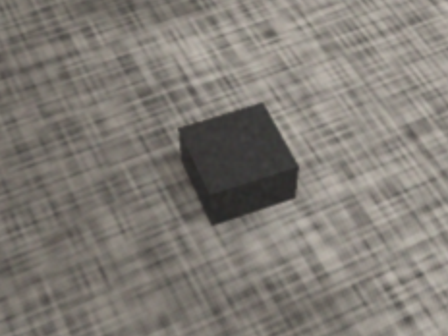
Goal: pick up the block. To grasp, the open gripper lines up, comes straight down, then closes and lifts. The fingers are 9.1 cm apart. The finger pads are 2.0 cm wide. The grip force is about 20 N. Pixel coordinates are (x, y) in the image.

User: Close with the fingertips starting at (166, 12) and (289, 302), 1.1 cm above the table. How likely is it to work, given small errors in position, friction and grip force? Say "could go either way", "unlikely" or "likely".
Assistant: could go either way
